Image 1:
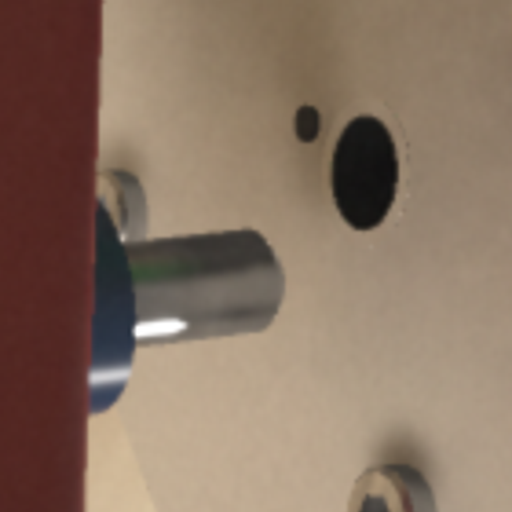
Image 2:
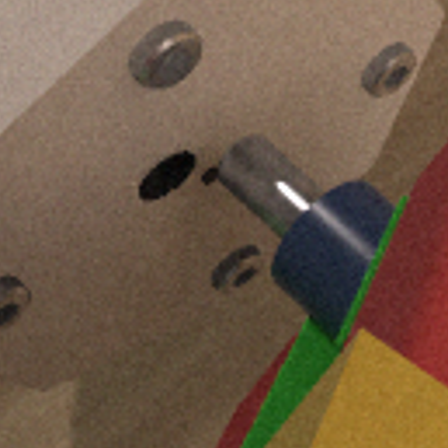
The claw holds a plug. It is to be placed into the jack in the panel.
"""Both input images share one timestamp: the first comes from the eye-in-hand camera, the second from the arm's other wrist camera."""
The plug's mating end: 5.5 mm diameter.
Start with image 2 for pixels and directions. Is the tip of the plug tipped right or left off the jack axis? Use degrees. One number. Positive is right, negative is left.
-5
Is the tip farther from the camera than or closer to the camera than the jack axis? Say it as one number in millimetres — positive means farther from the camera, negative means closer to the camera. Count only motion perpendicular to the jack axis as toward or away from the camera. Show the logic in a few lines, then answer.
Image 2: tip at [236, 154], jack at [167, 176]
Image 1: tip at [265, 279], jack at [364, 172]
Let g be the gap along the axis, d the offset away from image 2's camera, and s the offset to the right in image 2
s ≈ 5.7 mm
In image 2 it looks 2.3 mm out along the axis: 0.9 g + 0.44 d - 0.01 s = 2.3
In image 1 it looks 5.7 mm across the axis (down is positive): -0.82 d + 0.57 s = 5.7
Solving: g = 4.1 mm, d = -3.0 mm
Final answer: -3.0
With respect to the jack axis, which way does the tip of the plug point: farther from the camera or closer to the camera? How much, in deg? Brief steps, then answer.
Tip at [236, 154]
10 mm back along its center line: [315, 226]
If it were straight, that would be at [311, 235]
The difference has a component of 2.9 px closer to the camera
At about 4.33 px/mm, that's 2.9 / 4.33 = 0.7 mm
Its rear end leans asin(0.7 / 10) = 4° that way, so its tip points farther from the camera
Final answer: Farther, 4 degrees
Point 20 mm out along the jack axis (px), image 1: [26, 164]
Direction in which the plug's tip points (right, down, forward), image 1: [0.88, -0.10, 0.47]
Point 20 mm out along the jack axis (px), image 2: [313, 337]
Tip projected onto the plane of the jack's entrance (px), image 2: [206, 122]
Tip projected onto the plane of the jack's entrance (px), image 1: [330, 279]
